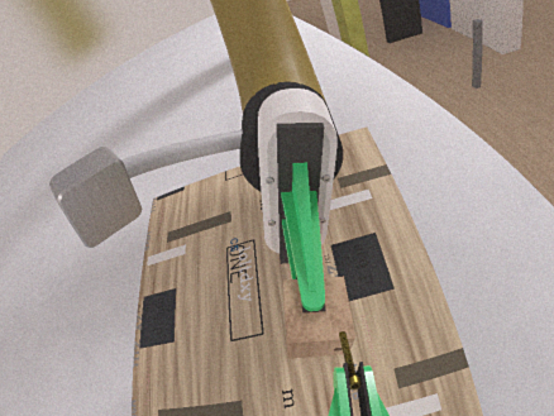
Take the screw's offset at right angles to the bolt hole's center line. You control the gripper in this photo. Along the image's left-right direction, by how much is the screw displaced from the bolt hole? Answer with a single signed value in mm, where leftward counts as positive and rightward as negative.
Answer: -2.8 mm
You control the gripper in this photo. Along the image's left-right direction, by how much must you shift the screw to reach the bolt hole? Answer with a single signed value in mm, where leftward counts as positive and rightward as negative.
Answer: +2.8 mm
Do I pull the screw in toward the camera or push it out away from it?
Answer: Push it out away from the camera, 16.8 mm.
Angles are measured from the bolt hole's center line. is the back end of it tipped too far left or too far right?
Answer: right
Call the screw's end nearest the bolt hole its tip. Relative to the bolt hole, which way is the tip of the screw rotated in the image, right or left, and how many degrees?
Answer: Left, 3 degrees
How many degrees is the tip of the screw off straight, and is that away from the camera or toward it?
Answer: 19°, away from the camera
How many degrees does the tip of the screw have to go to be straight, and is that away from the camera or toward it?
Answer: 19°, toward the camera
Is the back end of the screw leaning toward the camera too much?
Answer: Yes
